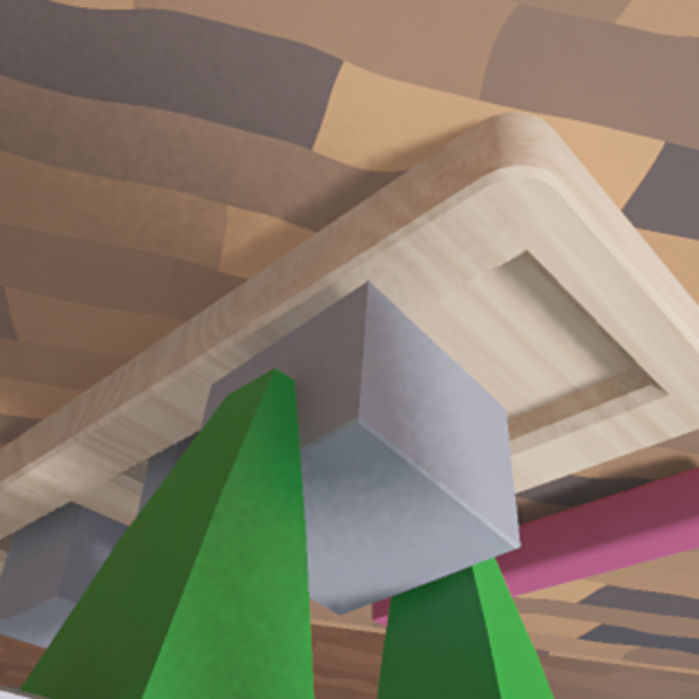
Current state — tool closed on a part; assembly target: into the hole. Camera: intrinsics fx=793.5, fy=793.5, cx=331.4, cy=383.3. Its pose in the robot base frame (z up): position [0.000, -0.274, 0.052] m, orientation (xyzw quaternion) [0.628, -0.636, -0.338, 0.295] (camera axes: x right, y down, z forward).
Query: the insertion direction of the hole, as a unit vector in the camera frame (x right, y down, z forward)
[0.05, -0.80, 0.60]

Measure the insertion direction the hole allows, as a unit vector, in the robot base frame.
[0.00, 0.00, -1.00]

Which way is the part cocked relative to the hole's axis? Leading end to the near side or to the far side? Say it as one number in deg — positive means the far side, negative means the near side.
8

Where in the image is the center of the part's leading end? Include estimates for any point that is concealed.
(358, 395)

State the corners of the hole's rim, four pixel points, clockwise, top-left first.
(316, 374), (522, 263), (653, 394), (458, 470)

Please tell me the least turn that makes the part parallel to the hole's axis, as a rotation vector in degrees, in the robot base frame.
[1, -8, 0]

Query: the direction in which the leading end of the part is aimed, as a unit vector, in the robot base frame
[-0.13, -0.02, -0.99]

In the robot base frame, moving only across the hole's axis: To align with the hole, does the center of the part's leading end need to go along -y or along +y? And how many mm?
-y, 21.3 mm

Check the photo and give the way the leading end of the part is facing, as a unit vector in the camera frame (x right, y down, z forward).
[0.08, -0.71, 0.70]

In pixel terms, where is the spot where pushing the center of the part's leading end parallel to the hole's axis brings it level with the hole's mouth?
(359, 357)

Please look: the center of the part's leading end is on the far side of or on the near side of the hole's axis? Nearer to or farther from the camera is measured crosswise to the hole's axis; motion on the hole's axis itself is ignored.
near side

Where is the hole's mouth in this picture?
(484, 384)

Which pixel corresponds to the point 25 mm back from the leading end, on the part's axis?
(348, 526)

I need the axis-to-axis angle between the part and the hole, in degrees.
8°
